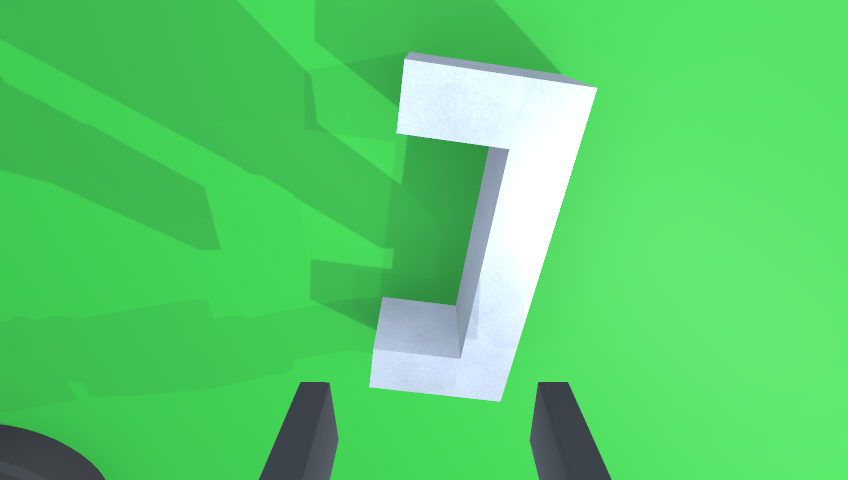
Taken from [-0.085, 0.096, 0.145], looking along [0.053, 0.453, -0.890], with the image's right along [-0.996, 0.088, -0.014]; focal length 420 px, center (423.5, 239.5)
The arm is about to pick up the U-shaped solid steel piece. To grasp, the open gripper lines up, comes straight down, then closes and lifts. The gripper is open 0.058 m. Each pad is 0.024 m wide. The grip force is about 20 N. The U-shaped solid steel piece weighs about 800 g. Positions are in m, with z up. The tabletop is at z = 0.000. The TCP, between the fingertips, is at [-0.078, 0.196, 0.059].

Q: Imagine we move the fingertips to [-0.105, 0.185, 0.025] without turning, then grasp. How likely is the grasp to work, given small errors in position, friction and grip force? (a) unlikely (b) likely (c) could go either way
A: b

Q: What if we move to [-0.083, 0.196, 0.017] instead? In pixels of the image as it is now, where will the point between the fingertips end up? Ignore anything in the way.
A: [446, 320]

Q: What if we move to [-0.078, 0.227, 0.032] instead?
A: [439, 410]

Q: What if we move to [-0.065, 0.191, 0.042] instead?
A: [392, 360]

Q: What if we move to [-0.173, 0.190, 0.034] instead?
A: [723, 321]
